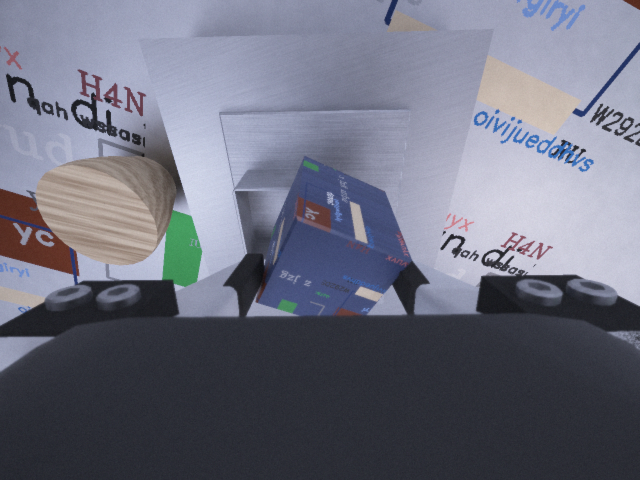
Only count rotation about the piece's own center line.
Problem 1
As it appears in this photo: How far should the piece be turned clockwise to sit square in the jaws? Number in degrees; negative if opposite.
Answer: -26

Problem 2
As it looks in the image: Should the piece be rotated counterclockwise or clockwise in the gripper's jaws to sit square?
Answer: counterclockwise

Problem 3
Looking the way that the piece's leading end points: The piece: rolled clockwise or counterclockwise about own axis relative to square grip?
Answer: clockwise

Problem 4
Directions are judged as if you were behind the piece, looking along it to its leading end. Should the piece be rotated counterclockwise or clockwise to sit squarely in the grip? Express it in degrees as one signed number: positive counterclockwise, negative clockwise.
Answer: 26
